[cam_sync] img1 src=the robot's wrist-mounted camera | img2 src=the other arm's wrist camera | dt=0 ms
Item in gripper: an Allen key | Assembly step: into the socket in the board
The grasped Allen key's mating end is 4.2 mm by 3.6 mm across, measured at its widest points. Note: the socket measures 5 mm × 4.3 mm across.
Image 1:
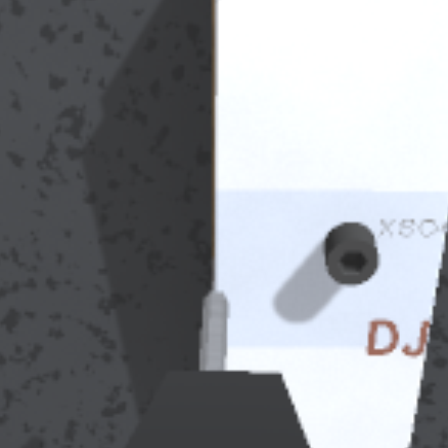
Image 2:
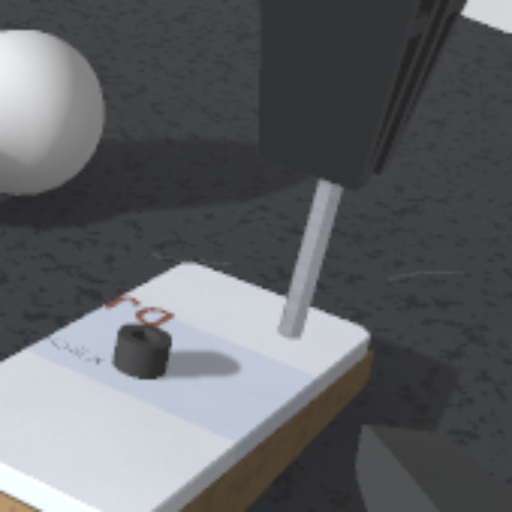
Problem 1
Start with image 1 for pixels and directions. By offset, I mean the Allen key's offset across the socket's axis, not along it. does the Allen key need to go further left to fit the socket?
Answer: no
